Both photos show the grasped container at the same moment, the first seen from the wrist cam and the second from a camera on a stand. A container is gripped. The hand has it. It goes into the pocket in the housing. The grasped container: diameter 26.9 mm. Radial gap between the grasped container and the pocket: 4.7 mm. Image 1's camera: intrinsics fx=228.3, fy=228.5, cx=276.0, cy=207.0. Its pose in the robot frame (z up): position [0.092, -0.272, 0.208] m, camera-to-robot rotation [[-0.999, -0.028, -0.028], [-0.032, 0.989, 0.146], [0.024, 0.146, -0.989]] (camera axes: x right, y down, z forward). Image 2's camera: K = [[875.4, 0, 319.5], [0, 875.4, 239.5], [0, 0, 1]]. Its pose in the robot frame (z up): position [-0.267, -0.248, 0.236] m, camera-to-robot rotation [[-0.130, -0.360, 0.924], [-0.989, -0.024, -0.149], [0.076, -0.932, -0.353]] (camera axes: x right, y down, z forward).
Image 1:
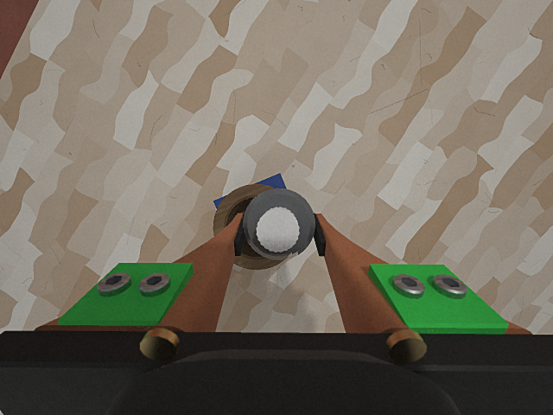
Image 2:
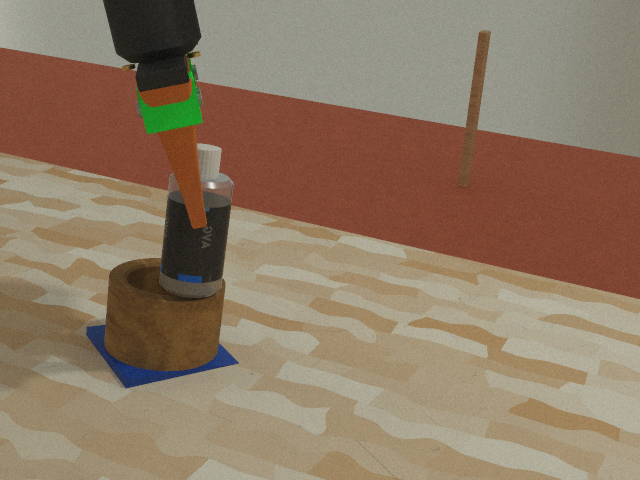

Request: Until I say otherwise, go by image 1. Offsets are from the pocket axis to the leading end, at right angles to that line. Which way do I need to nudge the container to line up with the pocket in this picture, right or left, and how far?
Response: Left, 14.7 mm

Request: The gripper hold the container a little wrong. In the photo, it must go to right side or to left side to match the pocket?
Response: Left side

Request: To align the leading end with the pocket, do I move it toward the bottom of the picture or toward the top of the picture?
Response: down

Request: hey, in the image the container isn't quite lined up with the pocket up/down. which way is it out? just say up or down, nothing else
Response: up

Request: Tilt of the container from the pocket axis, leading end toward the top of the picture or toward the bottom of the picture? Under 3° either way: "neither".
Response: neither

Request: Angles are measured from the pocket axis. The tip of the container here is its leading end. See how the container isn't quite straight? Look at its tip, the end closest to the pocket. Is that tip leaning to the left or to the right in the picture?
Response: Right
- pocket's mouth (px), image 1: [256, 227]
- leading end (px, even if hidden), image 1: [281, 212]
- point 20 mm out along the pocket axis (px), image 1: [252, 234]
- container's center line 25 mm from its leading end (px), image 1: [280, 217]
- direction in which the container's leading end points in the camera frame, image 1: [0.04, -0.07, 1.00]
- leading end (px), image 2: [189, 288]
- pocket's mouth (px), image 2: [168, 278]
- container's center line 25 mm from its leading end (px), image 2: [195, 233]
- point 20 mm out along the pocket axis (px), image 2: [172, 236]
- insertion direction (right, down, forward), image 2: [-0.14, 0.94, 0.31]
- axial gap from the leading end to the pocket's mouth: 2.0 mm
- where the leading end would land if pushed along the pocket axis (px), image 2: [189, 292]
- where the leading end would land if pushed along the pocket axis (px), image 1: [280, 212]
